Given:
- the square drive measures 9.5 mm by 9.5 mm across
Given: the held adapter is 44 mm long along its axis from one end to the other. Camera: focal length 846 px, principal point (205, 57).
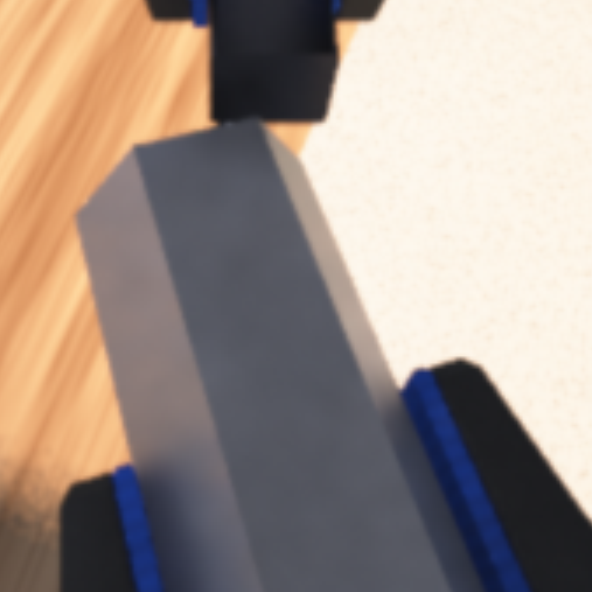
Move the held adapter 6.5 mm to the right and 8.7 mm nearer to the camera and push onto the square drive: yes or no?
No. Swing the held adapter's tail end 17° to the left, pivoting on its leading end. Twist it 26° clockwise, as seen from its tail end. Then make that move, and guide it straight on.

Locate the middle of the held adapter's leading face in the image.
(190, 184)

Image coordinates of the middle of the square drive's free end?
(271, 91)

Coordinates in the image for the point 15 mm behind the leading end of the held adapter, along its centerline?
(249, 361)

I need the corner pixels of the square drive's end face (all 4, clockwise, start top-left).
(208, 54), (342, 54), (326, 124), (208, 124)

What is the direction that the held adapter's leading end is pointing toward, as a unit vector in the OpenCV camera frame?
[-0.29, -0.77, 0.57]

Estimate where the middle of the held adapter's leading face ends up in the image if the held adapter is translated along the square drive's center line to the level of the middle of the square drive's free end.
(191, 150)

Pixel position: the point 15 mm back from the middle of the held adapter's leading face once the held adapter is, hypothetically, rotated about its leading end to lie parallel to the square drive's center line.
(188, 371)
